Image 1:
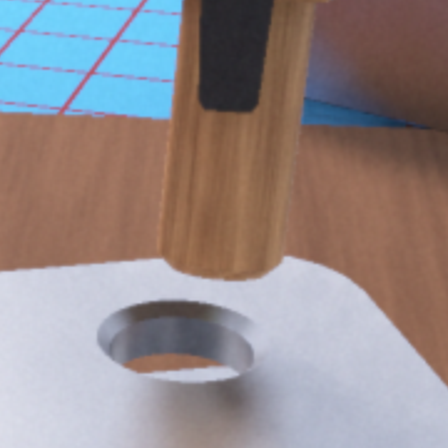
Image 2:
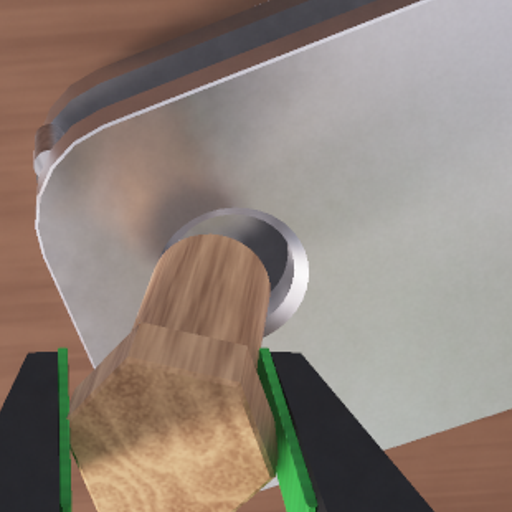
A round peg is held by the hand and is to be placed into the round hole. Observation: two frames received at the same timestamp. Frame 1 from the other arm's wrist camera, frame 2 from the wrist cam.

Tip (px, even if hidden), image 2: [211, 283]
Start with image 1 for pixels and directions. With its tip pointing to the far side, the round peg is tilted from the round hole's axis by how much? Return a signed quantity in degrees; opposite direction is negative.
-12.9
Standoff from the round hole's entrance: 9.1 mm
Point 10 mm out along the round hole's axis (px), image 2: [240, 308]
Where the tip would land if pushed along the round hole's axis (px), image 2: [205, 256]
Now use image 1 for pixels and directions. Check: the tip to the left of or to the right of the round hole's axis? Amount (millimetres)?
Right, 3.9 mm
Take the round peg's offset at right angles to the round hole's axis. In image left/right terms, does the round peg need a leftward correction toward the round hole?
Yes
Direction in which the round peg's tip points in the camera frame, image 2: [0.22, -0.45, 0.87]
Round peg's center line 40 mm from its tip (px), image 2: [173, 423]
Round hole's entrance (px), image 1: [182, 339]
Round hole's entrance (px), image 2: [231, 278]
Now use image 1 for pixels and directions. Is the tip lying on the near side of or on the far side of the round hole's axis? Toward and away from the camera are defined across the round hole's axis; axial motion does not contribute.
Far side
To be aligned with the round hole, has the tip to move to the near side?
Yes
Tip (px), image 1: [217, 268]
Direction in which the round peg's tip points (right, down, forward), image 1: [-0.05, 0.95, 0.32]
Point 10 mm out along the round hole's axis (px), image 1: [187, 274]
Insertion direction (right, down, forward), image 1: [0.03, 0.86, 0.51]
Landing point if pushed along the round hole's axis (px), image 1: [211, 327]
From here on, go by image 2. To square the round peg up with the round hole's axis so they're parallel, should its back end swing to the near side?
No
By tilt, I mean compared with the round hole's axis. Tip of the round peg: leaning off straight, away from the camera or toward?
Away
